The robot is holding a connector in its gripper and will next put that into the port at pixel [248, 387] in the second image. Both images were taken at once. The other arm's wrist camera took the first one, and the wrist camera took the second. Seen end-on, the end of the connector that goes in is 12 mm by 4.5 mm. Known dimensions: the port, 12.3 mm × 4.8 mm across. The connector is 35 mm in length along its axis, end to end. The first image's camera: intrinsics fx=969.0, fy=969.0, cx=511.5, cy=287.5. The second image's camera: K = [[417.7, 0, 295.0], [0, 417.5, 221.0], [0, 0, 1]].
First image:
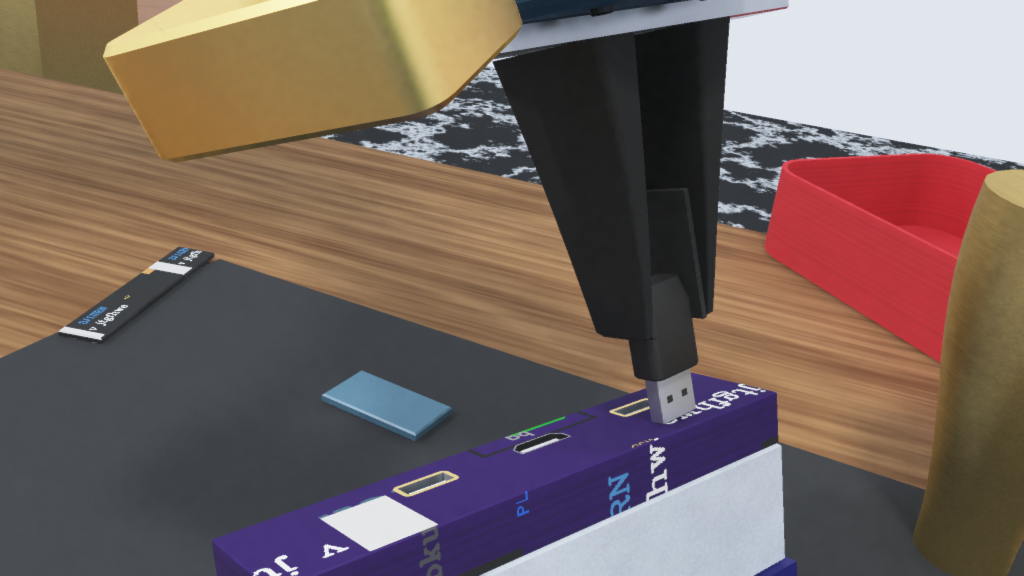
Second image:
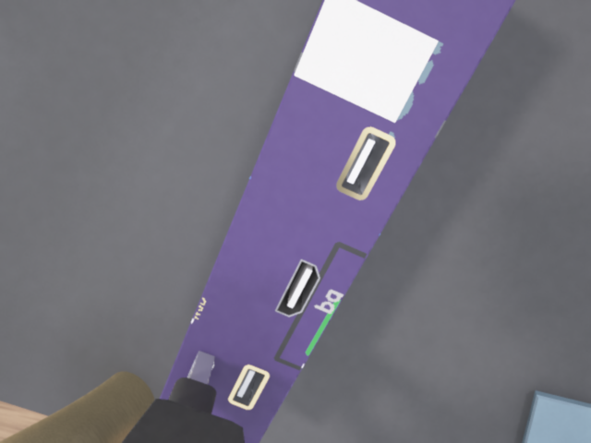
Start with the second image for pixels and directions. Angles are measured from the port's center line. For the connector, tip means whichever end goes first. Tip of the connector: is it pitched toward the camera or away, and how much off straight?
Away, 4°
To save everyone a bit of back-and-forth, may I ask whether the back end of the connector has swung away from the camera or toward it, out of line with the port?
Toward
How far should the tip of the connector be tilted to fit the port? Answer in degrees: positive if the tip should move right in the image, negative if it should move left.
+4°
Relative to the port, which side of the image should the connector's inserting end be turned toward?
Right
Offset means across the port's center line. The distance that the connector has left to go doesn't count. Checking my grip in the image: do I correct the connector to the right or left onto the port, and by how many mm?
Right, 13.4 mm
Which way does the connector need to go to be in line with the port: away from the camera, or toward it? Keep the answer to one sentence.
It needs to go away from the camera.
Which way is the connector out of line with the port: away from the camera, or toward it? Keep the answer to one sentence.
It is out of line toward the camera.
